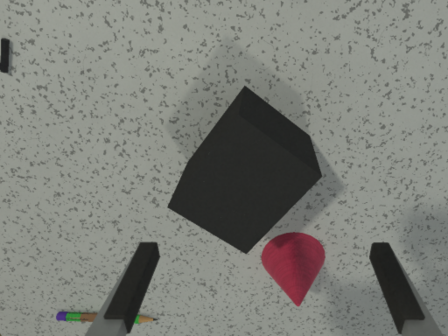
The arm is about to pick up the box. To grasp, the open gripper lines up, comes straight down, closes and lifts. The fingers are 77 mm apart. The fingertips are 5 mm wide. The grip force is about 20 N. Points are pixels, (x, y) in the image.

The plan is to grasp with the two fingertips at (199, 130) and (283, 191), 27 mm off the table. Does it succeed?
Yes.
